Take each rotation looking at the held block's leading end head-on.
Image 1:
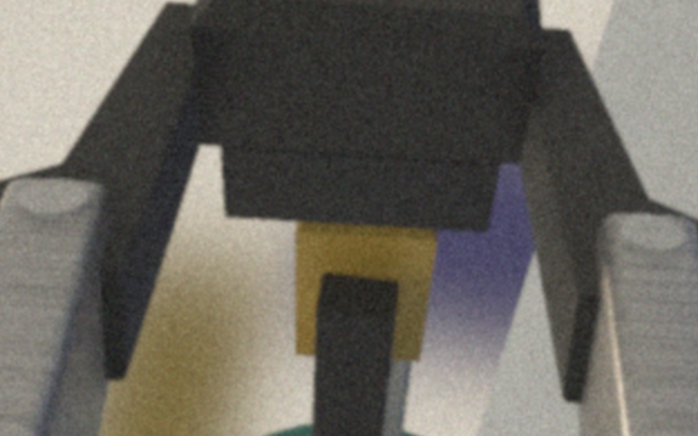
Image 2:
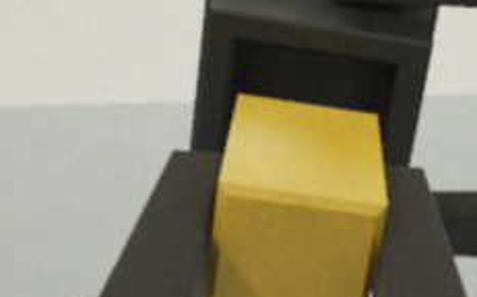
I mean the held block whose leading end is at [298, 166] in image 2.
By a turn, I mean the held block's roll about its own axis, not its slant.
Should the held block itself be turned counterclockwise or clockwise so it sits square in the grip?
Clockwise
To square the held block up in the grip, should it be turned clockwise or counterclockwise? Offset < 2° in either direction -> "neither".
Clockwise
